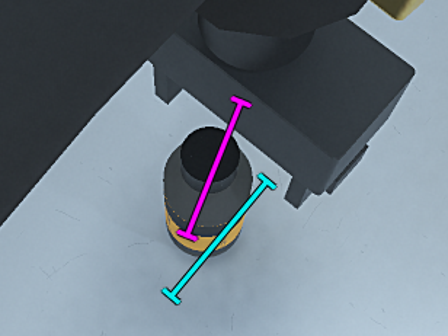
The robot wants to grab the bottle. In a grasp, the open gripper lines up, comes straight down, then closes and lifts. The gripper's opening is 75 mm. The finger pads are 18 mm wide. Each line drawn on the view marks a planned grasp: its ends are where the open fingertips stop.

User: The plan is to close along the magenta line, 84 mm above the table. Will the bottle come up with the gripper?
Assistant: Yes
